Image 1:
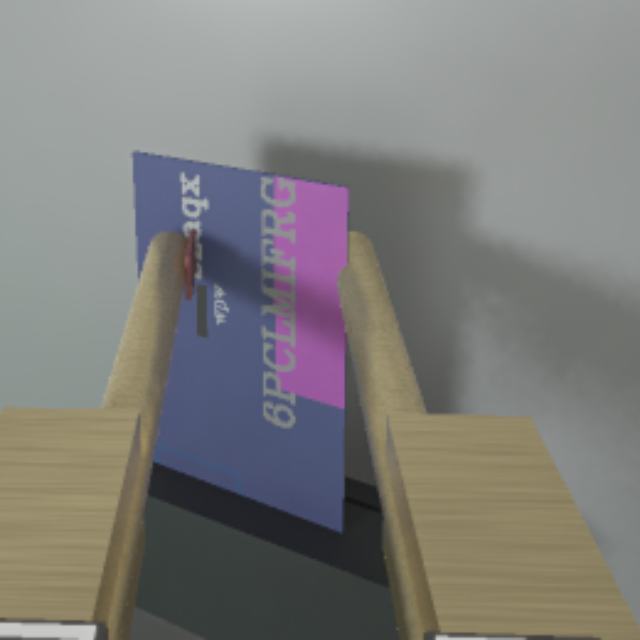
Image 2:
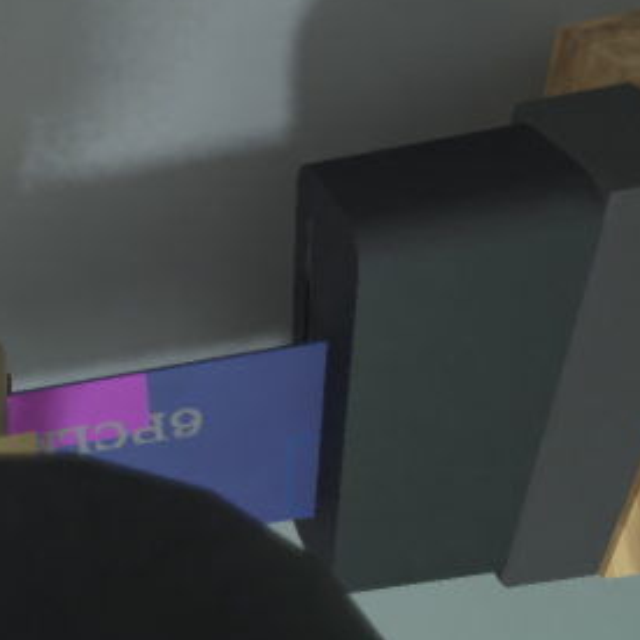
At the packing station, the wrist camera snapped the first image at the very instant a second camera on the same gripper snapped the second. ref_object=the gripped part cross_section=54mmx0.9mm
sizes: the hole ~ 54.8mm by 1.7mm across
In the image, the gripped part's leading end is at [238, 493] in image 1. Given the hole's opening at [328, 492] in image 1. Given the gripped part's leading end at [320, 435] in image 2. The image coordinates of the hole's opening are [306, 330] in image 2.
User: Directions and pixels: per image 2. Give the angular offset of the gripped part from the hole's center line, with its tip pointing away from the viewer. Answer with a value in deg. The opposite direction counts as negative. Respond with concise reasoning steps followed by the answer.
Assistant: If it were straight, the gripped part would be seen about 75° from end-on
It's seen about 75° from end-on
Its back end leans 75 - 75 = 0°
So: 0

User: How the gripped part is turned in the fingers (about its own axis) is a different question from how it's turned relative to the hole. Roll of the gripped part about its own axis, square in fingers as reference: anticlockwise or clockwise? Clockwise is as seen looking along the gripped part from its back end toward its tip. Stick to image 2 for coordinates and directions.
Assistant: clockwise

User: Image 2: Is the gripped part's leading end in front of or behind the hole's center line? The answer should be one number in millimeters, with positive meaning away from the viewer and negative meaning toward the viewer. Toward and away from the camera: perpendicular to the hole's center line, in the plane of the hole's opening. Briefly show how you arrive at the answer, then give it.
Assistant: Image 2: tip at [320, 435], hole at [306, 330]
Image 1: tip at [238, 493], hole at [328, 492]
Let g be the gap along the axis, d the offset away from image 2's camera, and s the offset downward in image 2
s ≈ 20.4 mm
In image 2 it looks 2.1 mm out along the axis: 0.96 g + 0.27 d - 0.02 s = 2.1
In image 1 it looks -22.0 mm across the axis (right is positive): -0.51 d - 0.86 s = -22.0
Solving: g = 0.2 mm, d = 8.7 mm
So: +8.7
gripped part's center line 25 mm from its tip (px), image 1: [237, 405]
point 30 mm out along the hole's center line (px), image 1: [329, 386]
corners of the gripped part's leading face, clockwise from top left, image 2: [325, 343], [327, 347], [315, 512], [313, 509]
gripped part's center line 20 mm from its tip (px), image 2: [219, 451]
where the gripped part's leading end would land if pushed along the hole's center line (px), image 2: [320, 435]
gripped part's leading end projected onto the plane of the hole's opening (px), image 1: [238, 493]
